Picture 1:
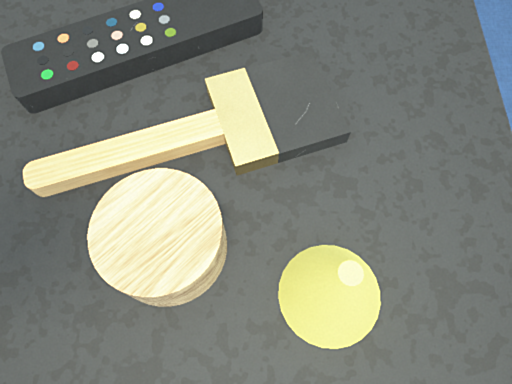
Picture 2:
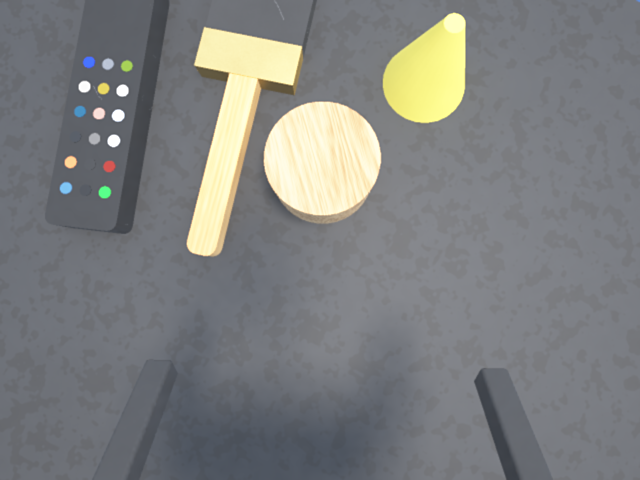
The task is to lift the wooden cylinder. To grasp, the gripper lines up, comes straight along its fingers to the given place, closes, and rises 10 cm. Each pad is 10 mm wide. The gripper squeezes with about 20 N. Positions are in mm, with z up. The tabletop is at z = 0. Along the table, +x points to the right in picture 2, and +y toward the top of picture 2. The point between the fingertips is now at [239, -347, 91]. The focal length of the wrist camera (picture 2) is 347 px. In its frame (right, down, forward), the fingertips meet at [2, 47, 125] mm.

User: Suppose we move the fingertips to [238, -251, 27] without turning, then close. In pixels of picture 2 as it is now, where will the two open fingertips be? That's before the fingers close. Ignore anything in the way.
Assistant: [230, 163] and [419, 166]

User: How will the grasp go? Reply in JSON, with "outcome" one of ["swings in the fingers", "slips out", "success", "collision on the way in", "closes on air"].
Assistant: {"outcome": "success"}
